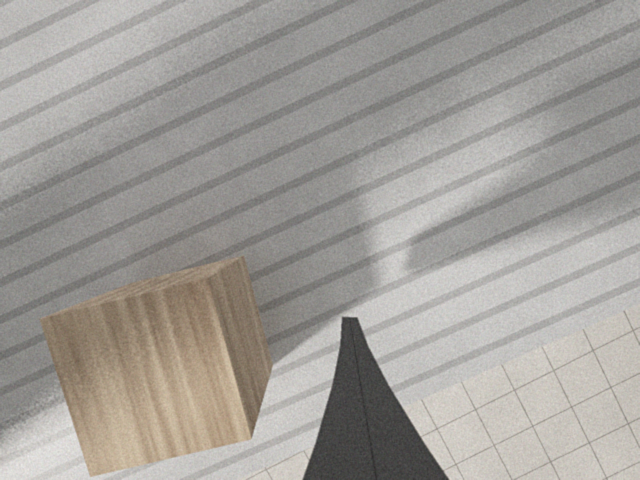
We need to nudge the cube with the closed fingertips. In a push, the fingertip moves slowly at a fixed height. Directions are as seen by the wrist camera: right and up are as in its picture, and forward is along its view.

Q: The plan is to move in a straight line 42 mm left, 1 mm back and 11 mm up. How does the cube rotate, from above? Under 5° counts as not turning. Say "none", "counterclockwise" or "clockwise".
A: counterclockwise
